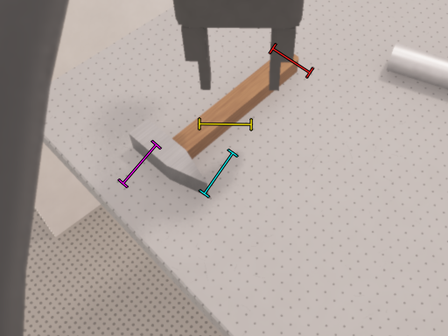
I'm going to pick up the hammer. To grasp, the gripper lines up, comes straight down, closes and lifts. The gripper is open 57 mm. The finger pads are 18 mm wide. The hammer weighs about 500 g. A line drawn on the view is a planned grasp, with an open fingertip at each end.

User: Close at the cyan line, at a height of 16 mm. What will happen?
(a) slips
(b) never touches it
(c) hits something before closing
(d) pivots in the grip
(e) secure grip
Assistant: d
